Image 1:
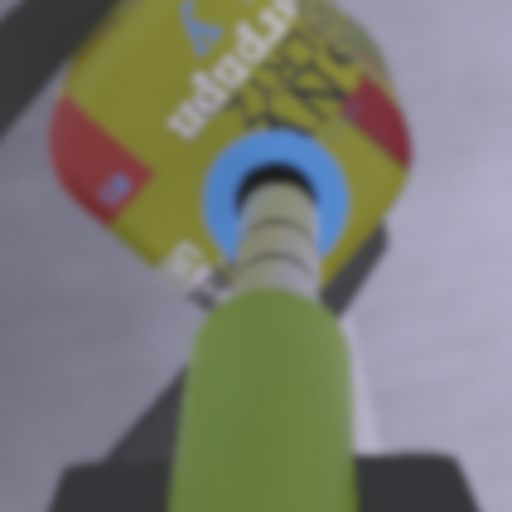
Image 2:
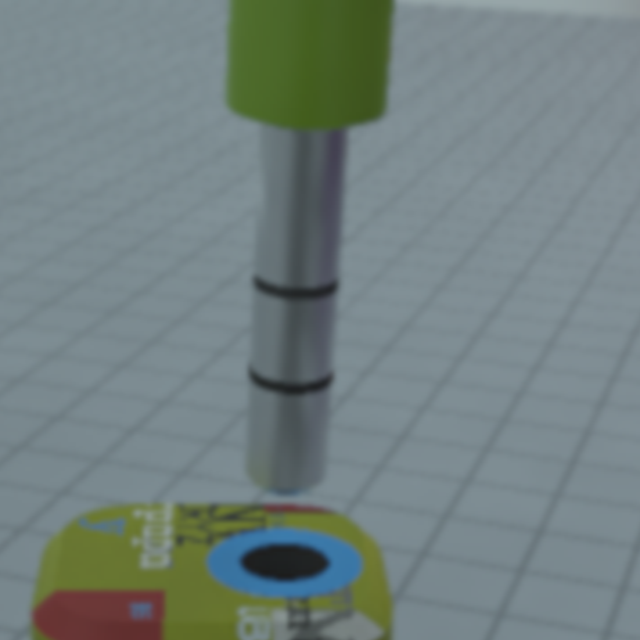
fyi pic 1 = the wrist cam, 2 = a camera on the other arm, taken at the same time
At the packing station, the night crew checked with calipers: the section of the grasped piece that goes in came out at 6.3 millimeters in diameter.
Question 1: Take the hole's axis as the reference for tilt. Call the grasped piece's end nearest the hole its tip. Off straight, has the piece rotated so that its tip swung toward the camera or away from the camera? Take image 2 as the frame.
Away from the camera
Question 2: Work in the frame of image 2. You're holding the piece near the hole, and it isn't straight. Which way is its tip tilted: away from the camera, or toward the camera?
away
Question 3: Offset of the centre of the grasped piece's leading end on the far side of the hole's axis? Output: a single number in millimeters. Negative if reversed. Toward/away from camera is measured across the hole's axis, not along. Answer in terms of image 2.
0
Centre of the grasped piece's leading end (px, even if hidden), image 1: (279, 218)
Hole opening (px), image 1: (275, 201)
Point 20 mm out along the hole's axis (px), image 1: (280, 266)
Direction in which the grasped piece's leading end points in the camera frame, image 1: [0.06, -0.20, 0.98]
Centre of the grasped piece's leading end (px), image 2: (285, 482)
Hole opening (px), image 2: (284, 562)
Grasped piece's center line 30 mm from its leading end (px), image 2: (306, 104)
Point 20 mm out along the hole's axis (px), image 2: (288, 318)
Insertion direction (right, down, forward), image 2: [0.00, 0.94, 0.34]
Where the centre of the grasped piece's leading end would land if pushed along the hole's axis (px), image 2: (284, 560)
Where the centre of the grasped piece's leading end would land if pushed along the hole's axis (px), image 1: (277, 198)
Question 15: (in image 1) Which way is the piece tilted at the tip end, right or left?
Right
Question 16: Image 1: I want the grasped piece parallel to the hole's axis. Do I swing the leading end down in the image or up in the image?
Down
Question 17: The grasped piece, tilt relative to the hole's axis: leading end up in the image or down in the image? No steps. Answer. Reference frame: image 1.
Up
